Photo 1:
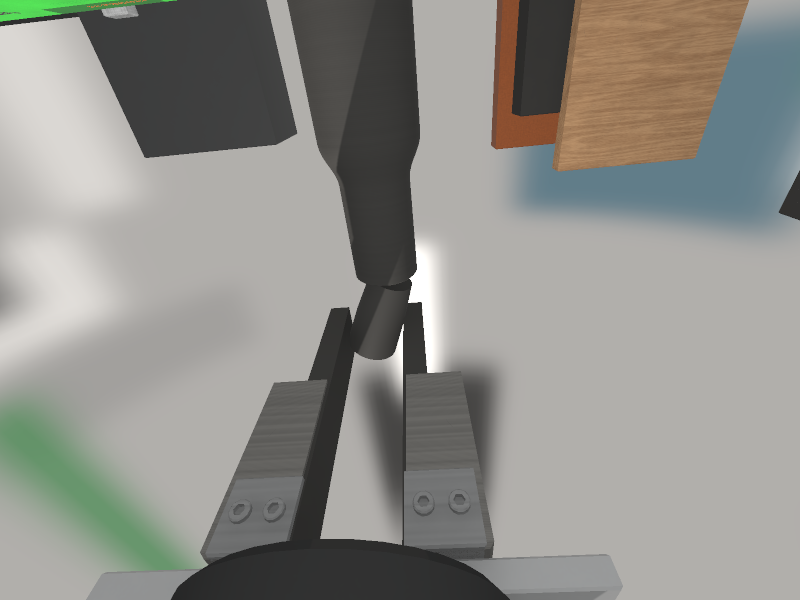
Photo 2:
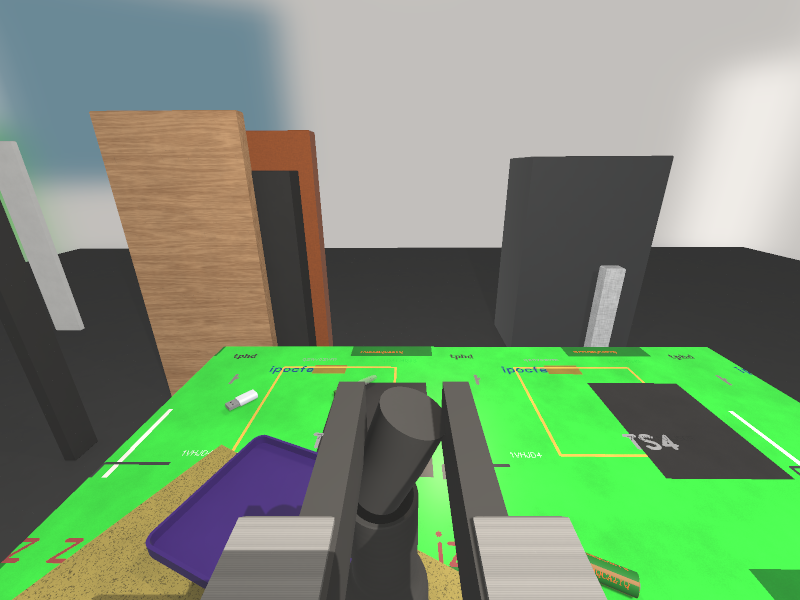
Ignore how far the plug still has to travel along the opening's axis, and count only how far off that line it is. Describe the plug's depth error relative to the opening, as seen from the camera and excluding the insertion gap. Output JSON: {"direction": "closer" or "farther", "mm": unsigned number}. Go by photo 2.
{"direction": "closer", "mm": 0.9}

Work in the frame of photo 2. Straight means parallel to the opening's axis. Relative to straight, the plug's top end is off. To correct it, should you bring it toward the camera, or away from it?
away

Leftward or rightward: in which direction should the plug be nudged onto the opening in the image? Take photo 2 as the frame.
Rightward

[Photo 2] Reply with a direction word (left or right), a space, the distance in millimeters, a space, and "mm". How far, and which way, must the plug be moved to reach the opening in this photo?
right 1.6 mm

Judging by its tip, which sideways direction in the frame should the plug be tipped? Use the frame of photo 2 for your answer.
Right

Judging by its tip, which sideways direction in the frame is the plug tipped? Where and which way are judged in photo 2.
Left

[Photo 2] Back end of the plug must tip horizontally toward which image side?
Left
